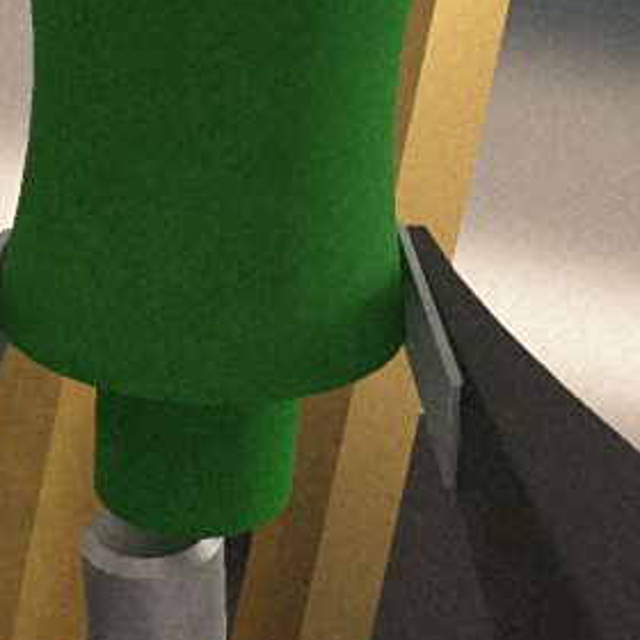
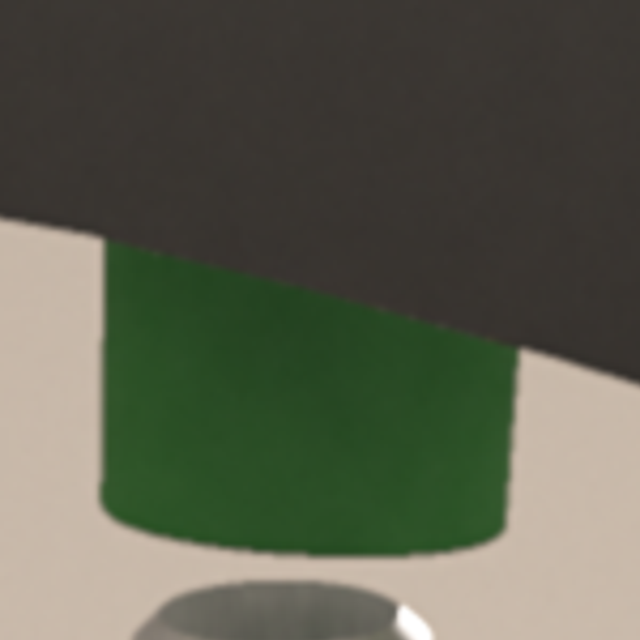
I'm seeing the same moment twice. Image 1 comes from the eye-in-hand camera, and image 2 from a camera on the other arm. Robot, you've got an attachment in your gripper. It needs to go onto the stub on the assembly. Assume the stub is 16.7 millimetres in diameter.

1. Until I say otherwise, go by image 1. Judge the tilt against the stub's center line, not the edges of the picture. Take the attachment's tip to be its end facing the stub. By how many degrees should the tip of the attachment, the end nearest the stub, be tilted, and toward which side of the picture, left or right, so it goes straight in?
5° to the right

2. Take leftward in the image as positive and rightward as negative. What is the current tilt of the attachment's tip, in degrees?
5°

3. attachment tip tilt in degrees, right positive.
-5

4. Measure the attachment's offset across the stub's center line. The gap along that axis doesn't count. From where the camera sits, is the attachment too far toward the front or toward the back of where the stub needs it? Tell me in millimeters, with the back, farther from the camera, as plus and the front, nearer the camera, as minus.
+2.0 mm

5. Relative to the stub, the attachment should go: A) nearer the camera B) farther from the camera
A

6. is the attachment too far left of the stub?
no

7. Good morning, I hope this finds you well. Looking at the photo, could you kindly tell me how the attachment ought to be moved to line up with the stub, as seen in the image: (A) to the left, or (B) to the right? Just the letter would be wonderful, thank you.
A

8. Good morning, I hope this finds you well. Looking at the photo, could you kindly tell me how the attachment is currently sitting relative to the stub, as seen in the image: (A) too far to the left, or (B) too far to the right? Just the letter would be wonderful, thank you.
B
